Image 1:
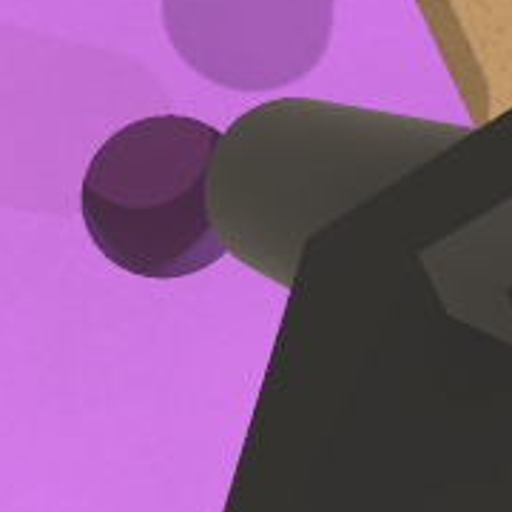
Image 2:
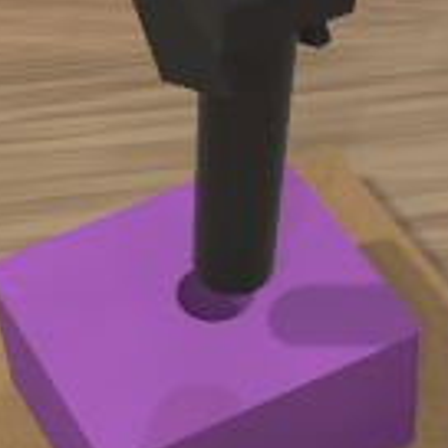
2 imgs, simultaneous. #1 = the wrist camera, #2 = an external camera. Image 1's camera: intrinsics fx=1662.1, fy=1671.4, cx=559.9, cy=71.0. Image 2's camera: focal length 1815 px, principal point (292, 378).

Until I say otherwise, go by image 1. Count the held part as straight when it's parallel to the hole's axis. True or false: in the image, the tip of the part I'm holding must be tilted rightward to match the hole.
True
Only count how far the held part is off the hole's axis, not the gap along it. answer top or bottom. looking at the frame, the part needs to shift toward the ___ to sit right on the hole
bottom
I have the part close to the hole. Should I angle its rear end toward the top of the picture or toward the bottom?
Bottom
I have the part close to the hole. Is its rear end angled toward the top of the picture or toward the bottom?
Top
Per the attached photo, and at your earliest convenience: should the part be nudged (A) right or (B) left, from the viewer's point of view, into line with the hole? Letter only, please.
B
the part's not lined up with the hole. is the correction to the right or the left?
to the left
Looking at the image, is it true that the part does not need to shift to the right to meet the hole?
Yes
